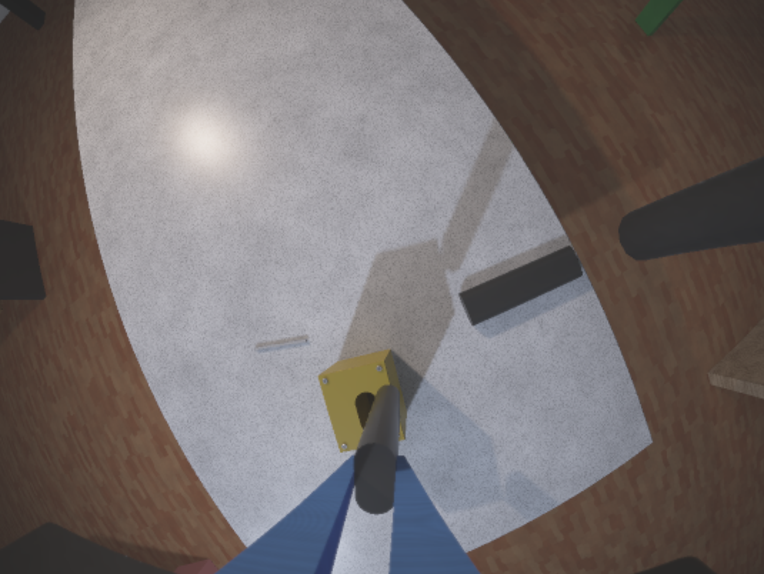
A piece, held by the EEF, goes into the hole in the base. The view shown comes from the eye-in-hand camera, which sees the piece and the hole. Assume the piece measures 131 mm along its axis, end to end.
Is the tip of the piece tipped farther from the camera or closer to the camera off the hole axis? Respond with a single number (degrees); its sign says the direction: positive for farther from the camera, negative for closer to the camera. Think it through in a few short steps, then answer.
If it were straight, the piece would be seen about 16° from end-on
It's seen about 15° from end-on
Its rear end leans 16 - 15 = 1° closer to the camera, so its tip points farther from the camera
Final answer: 1
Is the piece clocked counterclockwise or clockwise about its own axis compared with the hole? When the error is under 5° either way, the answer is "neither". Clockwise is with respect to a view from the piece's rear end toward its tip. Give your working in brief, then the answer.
Across its tip, its midline runs from (376, 406) to (400, 407)
Matched to the hole, that would run from (376, 409) to (399, 404)
So it's rolled about 14° clockwise
Final answer: Clockwise
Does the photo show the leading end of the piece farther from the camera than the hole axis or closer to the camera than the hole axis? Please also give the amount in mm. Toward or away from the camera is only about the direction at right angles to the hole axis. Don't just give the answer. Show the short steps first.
Tip at (388, 407), hole at (369, 413)
Gap along the axis ≈ 15.6 mm
Pushed straight in, it lands at (389, 401)
Its miss has a component of 17.3 px closer to the camera
Scale that way ≈ 1.15 px/mm
Offset = 17.3 / 1.15 = 15.0 mm
Final answer: Closer, 15.0 mm
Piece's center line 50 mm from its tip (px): (384, 426)
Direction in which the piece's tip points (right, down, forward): [0.00, 0.00, 1.00]
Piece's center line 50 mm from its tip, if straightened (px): (383, 427)
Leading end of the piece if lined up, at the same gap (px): (367, 418)
